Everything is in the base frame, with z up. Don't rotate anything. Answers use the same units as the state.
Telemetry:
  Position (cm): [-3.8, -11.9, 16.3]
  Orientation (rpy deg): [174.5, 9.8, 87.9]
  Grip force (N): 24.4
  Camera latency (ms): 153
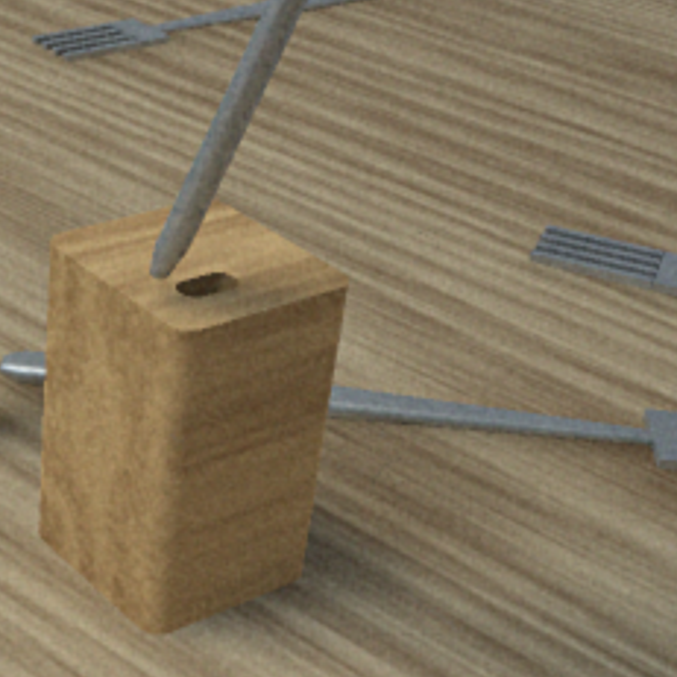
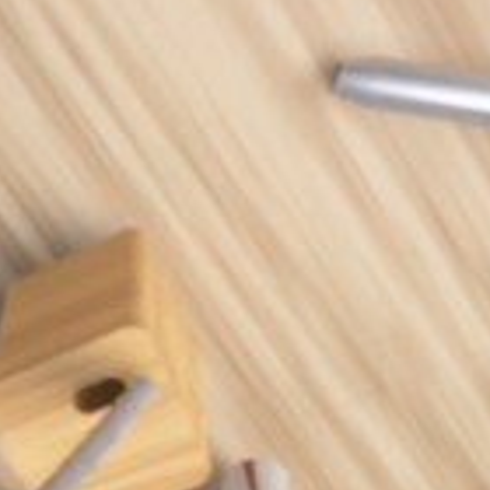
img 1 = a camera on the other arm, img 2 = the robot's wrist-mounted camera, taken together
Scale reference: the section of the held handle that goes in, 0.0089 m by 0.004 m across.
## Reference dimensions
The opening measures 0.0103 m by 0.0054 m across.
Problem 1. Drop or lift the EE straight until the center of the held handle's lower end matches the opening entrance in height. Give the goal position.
[-3.8, -11.9, 15.9]
